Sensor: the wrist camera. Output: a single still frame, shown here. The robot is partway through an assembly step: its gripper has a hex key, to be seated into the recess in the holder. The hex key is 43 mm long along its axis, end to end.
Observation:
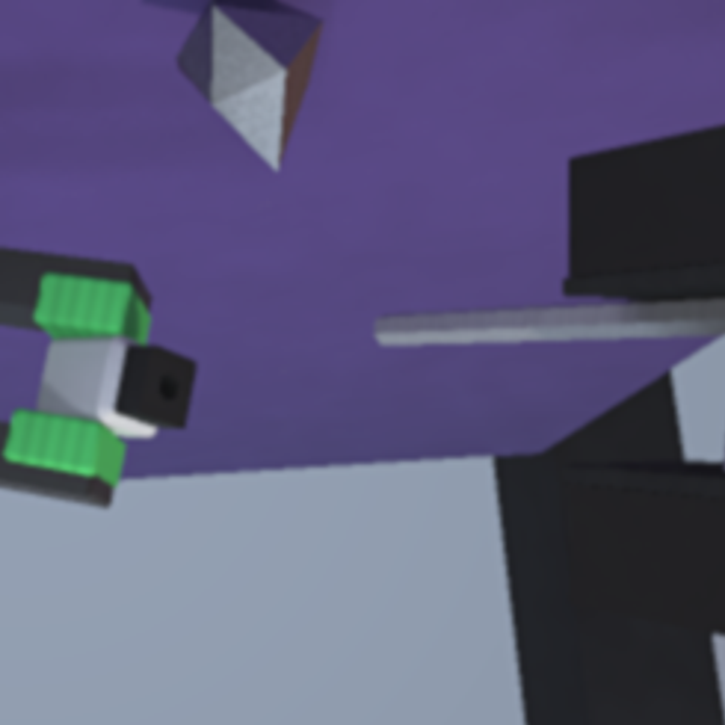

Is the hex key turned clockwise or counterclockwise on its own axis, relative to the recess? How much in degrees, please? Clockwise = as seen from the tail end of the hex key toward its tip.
Unclear from this view: probably between 10° clockwise and 29° counterclockwise. A closer look or another angle would help.

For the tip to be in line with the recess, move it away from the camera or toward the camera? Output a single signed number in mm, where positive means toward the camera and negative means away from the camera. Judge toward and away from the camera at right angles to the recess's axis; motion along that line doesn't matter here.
-7.0

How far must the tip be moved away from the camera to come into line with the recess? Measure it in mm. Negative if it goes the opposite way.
+7.0

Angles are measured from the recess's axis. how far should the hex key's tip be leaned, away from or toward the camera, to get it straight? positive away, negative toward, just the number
-5°

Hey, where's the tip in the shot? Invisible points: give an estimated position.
(382, 329)

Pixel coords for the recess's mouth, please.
(169, 387)

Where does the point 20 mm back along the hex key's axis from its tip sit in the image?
(541, 322)

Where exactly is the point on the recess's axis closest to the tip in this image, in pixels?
(417, 389)

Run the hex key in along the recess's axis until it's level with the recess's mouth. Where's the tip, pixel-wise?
(134, 338)
